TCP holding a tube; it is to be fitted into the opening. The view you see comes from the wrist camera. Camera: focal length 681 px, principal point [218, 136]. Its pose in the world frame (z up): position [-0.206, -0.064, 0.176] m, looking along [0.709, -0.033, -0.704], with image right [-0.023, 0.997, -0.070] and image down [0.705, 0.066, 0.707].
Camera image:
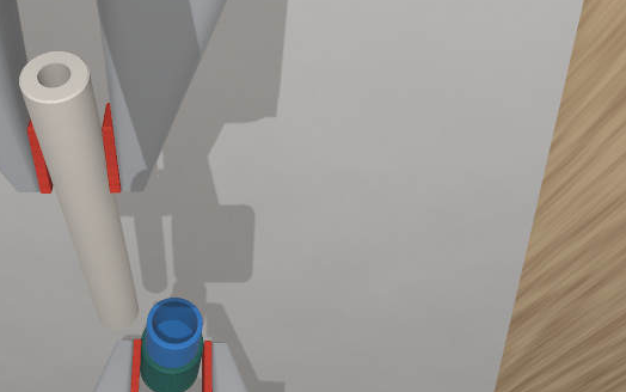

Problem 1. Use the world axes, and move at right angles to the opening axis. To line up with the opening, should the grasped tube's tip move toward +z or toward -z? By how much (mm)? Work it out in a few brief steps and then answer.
Move to the right ≈ 17.4 mm, along [0.08, 0.99, -0.09]
Move away from the viewer ≈ -2.4 mm, along [-0.05, -0.09, -1.00]
z: 17.4 × -0.09 + -2.4 × -1.0 = 0.8 mm
So: 0.8 mm +z

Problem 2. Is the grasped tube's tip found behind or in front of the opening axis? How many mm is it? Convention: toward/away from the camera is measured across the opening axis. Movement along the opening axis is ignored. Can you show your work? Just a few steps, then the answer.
Tip at [118, 310], opening at [175, 322]
Gap along the axis ≈ 1.6 mm
Pushed straight in, it lands at [118, 312]
Its miss has a component of 7.2 px away from the viewer
Scale that way ≈ 3.02 px/mm
Offset = 7.2 / 3.02 = 2.4 mm
So: 2.4 mm behind

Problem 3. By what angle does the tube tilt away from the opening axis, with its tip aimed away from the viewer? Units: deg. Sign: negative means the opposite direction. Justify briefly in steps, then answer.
Tip at [118, 310]
50 mm back along its center line: [96, 229]
If it were straight, that would be at [117, 213]
The difference has a component of 16.0 px toward the viewer
At about 3.37 px/mm, that's 16.0 / 3.37 = 4.7 mm
Its back end leans asin(4.7 / 50) = 5° that way, so its tip points away from the viewer
So: 5

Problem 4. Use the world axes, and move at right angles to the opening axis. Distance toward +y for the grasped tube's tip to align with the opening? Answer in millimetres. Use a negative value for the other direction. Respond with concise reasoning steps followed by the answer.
Move to the right ≈ 17.4 mm, along [0.08, 0.99, -0.09]
Move away from the viewer ≈ -2.4 mm, along [-0.05, -0.09, -1.00]
y: 17.4 × 0.99 + -2.4 × -0.09 = 17.4 mm
So: 17.4

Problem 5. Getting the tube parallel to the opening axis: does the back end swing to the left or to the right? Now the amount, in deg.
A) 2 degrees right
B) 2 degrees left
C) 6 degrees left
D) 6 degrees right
D

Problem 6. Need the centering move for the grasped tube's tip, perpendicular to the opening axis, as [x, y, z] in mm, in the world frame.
[1.6, 17.4, 0.8]
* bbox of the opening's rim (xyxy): [151, 301, 197, 343]
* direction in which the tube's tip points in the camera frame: [-0.01, 0.60, 0.80]
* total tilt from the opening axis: 8 degrees
